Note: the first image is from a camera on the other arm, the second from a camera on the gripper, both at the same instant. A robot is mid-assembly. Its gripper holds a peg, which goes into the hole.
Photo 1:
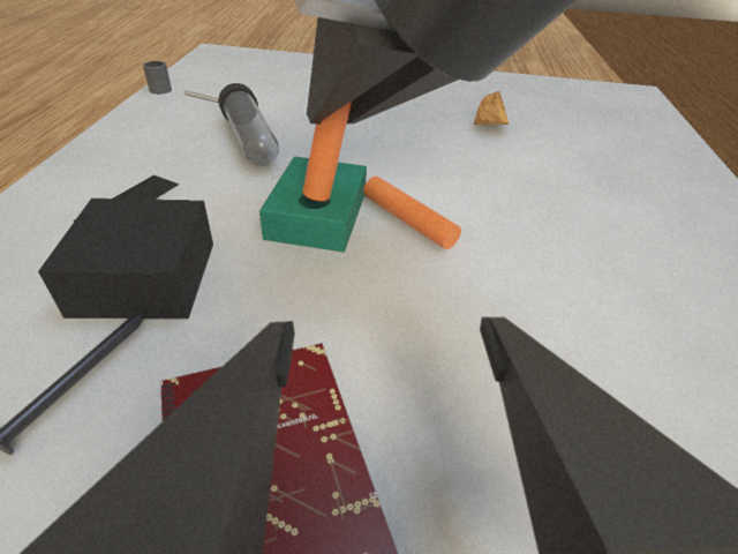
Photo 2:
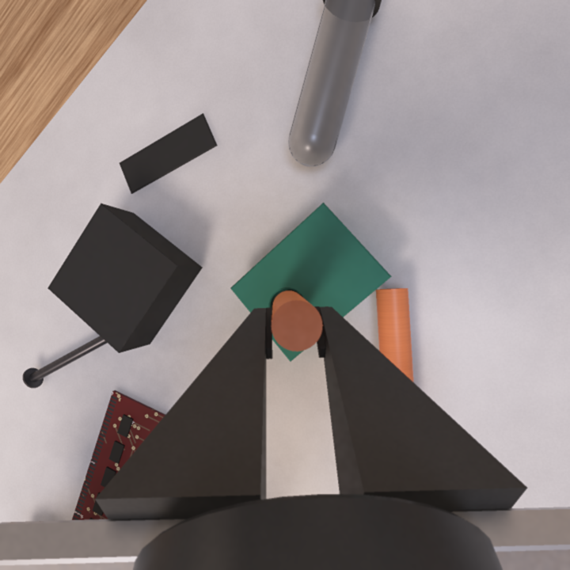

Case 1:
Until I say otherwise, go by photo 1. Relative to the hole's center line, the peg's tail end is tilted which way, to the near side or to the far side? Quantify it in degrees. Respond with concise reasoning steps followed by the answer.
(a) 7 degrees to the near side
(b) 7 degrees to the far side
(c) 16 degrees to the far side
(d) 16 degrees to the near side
Leading end at (316, 194)
30 mm back along its center line: (329, 130)
If it were straight, that would be at (314, 132)
The difference has a component of 3.6 px to the far side
At about 1.05 px/mm, that's 3.6 / 1.05 = 3.4 mm
Its tail end leans asin(3.4 / 30) = 7° that way, so its leading end points to the near side
Final answer: b

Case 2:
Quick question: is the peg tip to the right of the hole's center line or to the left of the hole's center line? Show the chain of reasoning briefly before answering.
Leading end at (316, 194), hole at (314, 199)
Gap along the axis ≈ 2.6 mm
Pushed straight in, it lands at (316, 198)
Its miss has a component of 2.2 px right
Scale that way ≈ 2.17 px/mm
Offset = 2.2 / 2.17 = 1.0 mm
Final answer: Right

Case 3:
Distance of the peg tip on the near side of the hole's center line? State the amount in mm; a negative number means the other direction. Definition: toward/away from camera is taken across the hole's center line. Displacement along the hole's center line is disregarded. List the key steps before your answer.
Photo 1: leading end at (316, 194), hole at (314, 199)
Photo 2: leading end at (288, 306), hole at (287, 306)
Let g be the gap along the axis, d the offset away from photo 1's camera, and s the offset to the right in photo 1
s ≈ 1.0 mm
In photo 1 it looks 2.6 mm out along the axis: 0.84 g + 0.54 d = 2.6
In photo 2 it looks -0.6 mm out along the axis: 0.22 g - 0.74 d - 0.63 s = -0.6
Solving: g = 2.6 mm, d = 0.7 mm
Final answer: -0.7

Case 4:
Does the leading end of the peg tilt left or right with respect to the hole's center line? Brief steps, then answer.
Leading end at (316, 194)
30 mm back along its center line: (329, 130)
If it were straight, that would be at (314, 132)
The difference has a component of 15.3 px right
At about 2.38 px/mm, that's 15.3 / 2.38 = 6.4 mm
Its tail end leans asin(6.4 / 30) = 12° that way, so its leading end points left
Final answer: Left

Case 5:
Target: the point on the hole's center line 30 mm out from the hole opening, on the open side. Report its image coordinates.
(312, 139)

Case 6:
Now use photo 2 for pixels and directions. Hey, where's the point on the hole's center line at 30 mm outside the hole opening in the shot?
(267, 312)

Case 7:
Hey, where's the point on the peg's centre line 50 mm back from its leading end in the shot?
(295, 322)

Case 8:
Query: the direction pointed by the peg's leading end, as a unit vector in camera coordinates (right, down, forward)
[-0.01, 0.00, 1.00]

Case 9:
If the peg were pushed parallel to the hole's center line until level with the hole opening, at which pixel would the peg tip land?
(290, 306)

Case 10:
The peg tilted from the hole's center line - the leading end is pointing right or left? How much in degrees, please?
Left, 14 degrees

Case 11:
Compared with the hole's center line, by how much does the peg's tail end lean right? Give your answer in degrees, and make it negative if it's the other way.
14
